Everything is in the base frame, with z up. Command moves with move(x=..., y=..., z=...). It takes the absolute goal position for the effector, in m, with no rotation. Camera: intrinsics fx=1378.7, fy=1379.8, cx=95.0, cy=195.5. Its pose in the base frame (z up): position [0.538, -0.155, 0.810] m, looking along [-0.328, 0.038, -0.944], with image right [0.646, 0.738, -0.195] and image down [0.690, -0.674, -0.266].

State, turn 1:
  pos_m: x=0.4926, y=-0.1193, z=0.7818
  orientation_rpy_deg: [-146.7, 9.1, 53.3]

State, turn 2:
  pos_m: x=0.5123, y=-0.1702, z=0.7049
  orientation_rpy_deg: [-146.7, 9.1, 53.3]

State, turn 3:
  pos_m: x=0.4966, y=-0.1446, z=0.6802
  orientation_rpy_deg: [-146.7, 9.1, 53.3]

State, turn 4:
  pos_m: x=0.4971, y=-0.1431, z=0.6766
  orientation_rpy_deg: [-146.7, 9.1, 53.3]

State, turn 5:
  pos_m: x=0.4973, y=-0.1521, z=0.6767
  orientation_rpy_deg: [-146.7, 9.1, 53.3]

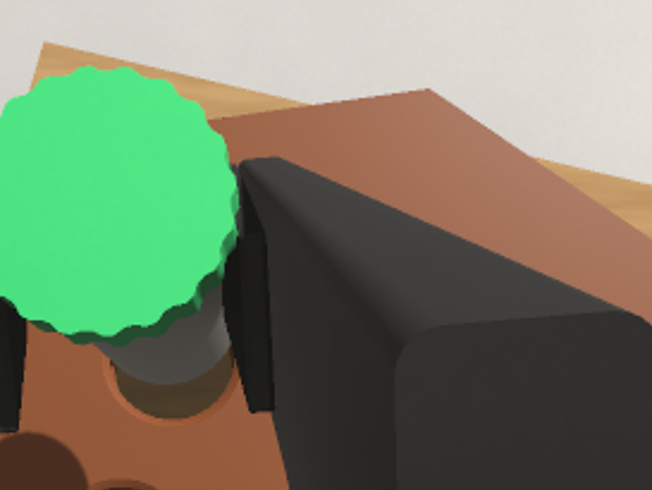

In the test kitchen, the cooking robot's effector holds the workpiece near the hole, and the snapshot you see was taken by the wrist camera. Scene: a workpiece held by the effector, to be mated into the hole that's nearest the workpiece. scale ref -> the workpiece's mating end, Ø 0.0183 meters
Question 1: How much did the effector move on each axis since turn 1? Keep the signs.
x=0.0047, y=-0.0328, z=-0.1051
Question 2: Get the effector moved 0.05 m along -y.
move(x=0.4973, y=-0.2021, z=0.6767)
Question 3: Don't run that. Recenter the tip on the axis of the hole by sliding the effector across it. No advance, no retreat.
move(x=0.4982, y=-0.1528, z=0.6766)
